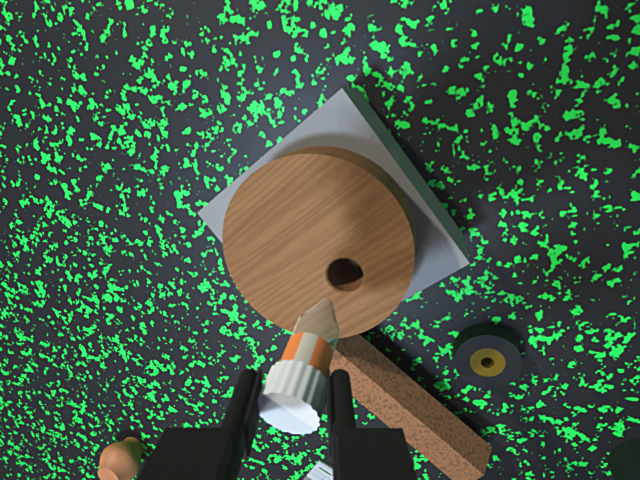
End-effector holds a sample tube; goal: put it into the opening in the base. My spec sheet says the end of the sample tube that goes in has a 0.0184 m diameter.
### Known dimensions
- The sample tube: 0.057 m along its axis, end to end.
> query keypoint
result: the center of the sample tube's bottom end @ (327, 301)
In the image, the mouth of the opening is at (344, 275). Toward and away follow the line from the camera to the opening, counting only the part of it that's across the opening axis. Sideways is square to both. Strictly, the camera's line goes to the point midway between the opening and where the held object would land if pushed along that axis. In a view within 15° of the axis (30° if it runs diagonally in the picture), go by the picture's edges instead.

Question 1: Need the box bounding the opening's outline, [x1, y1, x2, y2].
[327, 259, 363, 292]
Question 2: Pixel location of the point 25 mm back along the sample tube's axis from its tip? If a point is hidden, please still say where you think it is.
(312, 343)
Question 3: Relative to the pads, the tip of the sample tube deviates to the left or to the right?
Right
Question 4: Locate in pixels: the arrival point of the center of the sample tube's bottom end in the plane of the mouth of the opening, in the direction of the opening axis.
(340, 274)
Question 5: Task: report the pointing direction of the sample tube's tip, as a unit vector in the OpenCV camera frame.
[0.25, -0.55, 0.80]
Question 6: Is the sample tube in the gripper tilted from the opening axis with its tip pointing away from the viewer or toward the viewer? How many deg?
13° toward
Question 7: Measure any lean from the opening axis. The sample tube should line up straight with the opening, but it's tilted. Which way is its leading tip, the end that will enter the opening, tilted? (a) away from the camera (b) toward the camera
b
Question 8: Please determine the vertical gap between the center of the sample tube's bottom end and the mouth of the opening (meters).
0.0302
